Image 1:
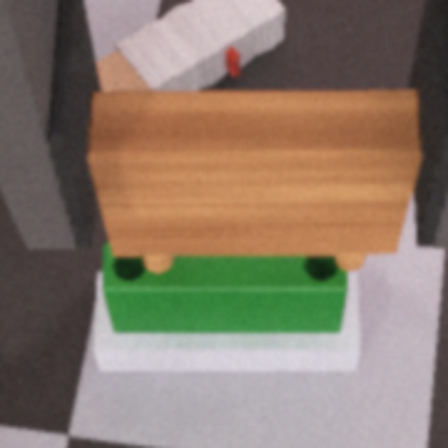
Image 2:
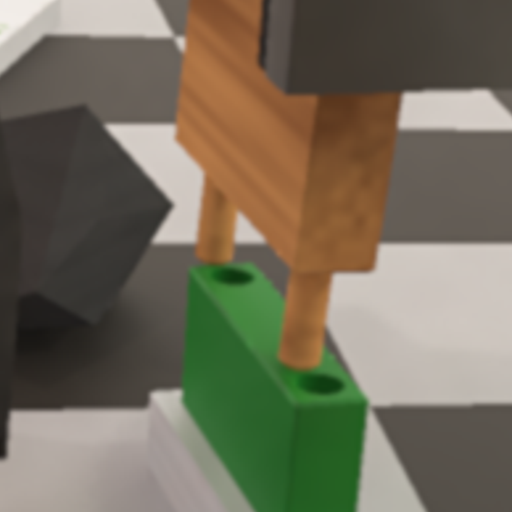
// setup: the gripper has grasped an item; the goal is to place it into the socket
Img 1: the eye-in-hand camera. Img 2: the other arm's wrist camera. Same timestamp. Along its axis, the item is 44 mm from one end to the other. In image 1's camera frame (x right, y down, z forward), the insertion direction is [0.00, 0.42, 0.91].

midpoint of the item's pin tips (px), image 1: (254, 259)
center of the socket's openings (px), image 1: (225, 265)
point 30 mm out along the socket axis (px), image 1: (220, 167)
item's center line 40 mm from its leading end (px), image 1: (254, 136)
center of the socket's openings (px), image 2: (273, 327)
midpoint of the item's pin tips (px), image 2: (253, 309)
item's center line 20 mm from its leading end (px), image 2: (276, 132)
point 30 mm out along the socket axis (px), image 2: (295, 52)
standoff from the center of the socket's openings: 0 mm
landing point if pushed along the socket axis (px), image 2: (253, 311)
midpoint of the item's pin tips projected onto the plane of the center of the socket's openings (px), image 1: (254, 260)

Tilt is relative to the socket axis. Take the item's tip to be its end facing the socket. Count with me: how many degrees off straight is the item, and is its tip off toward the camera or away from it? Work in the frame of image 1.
3 degrees, away from the camera.

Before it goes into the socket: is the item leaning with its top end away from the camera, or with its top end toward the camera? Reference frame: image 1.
toward

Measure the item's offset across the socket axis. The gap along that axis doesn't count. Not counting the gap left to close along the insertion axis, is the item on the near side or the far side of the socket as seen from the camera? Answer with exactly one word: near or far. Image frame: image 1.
far

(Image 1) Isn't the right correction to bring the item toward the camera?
Yes

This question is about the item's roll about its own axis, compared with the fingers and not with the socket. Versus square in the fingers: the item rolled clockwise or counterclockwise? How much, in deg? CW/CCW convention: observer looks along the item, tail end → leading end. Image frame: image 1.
0 deg

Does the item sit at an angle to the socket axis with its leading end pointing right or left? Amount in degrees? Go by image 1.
0 deg
